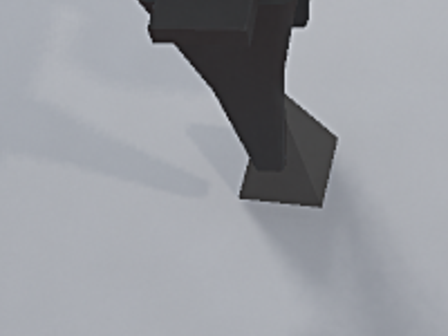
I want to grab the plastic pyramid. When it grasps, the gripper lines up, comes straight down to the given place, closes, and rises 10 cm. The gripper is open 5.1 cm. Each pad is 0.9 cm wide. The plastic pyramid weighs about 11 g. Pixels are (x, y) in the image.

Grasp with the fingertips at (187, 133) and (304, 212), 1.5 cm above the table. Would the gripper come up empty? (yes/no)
yes
